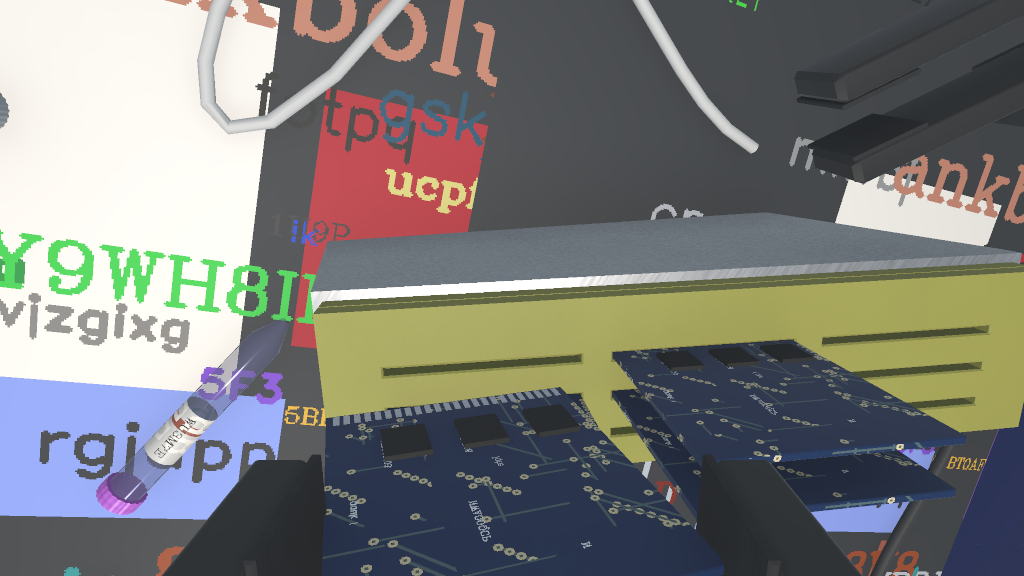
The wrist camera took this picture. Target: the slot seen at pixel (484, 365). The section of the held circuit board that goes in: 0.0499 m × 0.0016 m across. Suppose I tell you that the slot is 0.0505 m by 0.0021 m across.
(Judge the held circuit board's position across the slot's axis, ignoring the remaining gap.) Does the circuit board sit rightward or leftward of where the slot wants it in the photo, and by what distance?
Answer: Leftward, 9 mm
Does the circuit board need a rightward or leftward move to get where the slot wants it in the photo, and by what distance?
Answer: Rightward, 9 mm
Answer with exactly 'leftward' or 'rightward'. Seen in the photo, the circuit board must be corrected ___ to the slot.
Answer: rightward
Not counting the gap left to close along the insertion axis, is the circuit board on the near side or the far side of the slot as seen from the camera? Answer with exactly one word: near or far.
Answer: near
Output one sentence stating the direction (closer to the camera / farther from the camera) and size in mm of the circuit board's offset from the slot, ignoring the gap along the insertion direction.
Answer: The circuit board is 2 mm closer to the camera.
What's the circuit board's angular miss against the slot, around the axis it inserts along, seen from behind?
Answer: 2 degrees clockwise
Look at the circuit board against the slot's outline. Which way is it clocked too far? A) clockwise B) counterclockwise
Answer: A
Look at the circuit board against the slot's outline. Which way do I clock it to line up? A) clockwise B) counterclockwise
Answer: B
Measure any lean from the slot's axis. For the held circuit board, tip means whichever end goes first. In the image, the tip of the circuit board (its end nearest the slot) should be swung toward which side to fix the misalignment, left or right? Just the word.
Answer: right
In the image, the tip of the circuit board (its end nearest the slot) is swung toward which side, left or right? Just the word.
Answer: left
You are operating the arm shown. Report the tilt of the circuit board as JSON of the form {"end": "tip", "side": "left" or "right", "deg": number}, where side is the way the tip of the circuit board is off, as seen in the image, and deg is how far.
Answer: {"end": "tip", "side": "left", "deg": 10}
